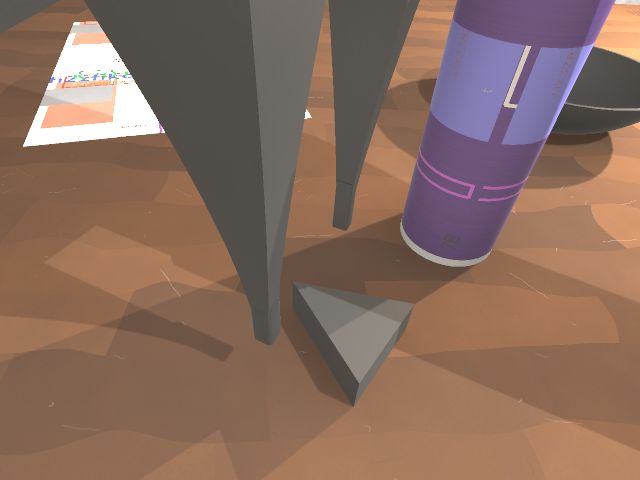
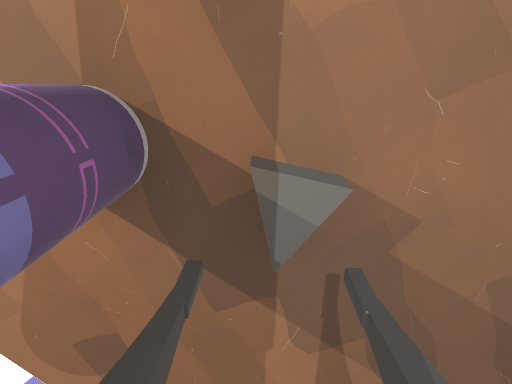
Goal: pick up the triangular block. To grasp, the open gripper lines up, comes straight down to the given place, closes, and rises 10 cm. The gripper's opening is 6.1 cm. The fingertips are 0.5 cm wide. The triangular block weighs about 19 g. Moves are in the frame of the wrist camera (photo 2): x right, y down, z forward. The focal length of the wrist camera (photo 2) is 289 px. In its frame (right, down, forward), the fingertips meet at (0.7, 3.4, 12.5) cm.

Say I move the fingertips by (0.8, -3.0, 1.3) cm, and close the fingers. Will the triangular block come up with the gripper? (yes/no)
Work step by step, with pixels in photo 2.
Open fingertips: (224, 198) and (352, 203)
Their height above the table: 0.5 cm
Way in: clear.
The fingers overlap it by 1.4 cm from their tips.
Width at the pads: 3.1 cm
Once gripped, the pads press on it about 25° from head-on.
Weight: about 19 g
Center of mass: (290, 203), 0.1 cm horizontally from the middle of where it's gripped
The pads can hold that.
Answer: yes
